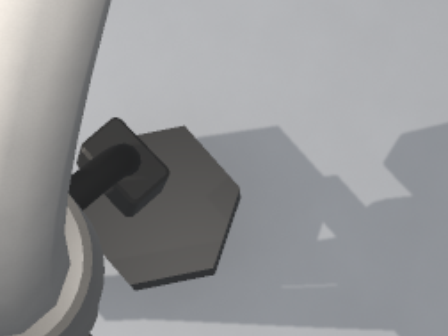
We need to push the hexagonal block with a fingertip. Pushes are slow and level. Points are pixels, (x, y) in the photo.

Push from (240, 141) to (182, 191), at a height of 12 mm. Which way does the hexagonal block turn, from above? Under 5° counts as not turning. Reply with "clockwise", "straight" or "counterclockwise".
straight
